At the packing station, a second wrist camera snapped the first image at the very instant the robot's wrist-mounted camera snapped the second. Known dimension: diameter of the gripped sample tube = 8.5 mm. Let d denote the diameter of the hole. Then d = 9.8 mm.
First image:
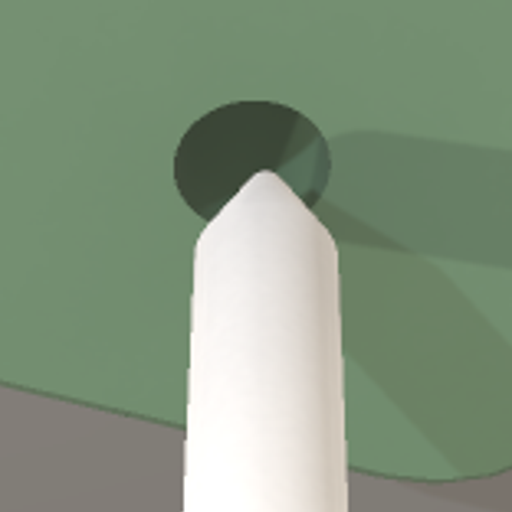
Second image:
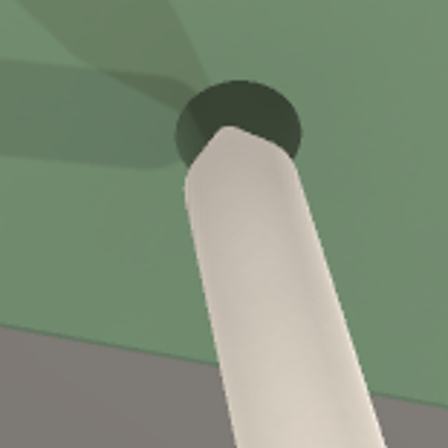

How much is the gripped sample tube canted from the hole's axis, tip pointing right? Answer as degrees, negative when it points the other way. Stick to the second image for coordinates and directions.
-4

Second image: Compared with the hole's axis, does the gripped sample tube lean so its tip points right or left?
left

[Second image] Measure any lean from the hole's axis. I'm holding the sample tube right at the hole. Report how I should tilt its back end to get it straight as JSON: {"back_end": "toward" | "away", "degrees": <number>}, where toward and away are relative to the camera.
{"back_end": "away", "degrees": 4}

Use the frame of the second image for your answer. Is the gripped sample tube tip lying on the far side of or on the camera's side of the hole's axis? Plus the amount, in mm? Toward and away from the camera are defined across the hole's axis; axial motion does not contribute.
camera's side, 0.6 mm

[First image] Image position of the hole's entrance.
(251, 167)

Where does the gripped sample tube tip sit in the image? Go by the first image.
(266, 185)

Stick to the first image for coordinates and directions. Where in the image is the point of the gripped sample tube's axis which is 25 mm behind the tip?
(265, 456)

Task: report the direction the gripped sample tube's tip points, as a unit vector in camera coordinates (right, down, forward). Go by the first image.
[0.17, -0.53, 0.83]

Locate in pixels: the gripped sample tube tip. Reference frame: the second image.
(228, 138)

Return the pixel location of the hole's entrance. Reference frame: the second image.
(238, 135)

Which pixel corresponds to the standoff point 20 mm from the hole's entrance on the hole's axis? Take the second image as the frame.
(256, 293)

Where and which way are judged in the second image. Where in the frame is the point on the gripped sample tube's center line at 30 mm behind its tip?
(288, 365)

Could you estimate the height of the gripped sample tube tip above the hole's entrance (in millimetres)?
1.3 mm

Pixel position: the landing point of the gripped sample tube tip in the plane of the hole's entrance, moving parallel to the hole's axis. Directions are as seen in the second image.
(227, 129)

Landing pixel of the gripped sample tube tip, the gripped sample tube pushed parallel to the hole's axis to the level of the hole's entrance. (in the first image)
(264, 174)
